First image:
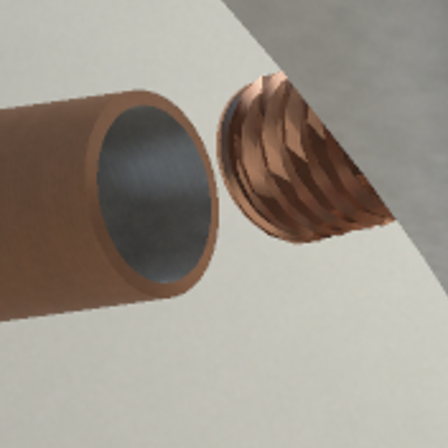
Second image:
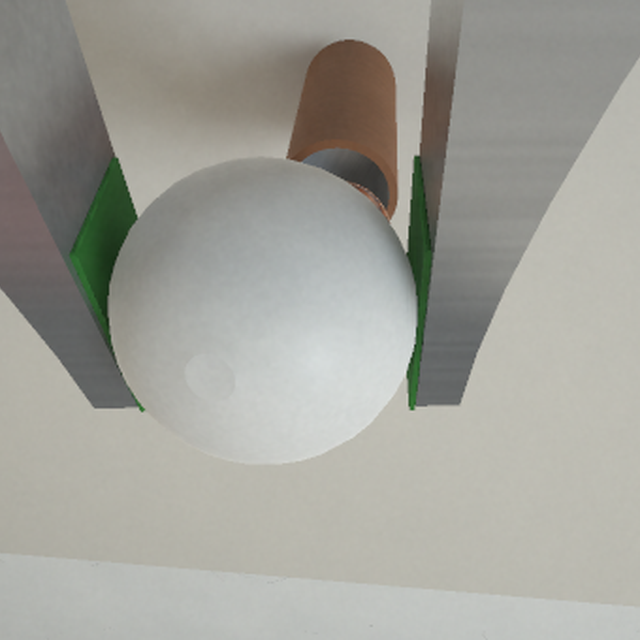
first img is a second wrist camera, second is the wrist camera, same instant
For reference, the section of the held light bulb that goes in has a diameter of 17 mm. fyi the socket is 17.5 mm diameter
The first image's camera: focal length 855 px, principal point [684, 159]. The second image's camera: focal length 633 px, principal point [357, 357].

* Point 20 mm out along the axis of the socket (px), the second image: [331, 265]
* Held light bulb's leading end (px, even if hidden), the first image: [287, 161]
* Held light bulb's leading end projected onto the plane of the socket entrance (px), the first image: [157, 180]
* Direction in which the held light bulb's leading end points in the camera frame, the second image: [0.19, -0.41, 0.89]
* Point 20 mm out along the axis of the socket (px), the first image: [364, 164]
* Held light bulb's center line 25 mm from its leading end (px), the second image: [297, 280]
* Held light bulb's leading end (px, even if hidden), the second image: [340, 232]
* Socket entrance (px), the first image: [160, 193]
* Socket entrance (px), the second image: [338, 195]

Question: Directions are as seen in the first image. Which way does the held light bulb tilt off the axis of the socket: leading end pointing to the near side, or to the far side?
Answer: Far side

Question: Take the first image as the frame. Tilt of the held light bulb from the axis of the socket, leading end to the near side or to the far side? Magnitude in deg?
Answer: 21 degrees to the far side
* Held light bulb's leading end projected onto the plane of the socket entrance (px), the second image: [344, 191]
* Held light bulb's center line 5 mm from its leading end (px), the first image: [326, 149]

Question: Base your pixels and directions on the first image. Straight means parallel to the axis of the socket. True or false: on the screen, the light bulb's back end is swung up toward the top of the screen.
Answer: True

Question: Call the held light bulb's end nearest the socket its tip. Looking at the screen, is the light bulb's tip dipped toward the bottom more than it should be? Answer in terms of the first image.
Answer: Yes

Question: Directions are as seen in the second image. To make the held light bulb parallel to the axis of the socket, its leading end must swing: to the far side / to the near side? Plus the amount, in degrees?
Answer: 19 degrees to the near side

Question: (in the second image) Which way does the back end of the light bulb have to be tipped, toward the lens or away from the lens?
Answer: Away from the lens
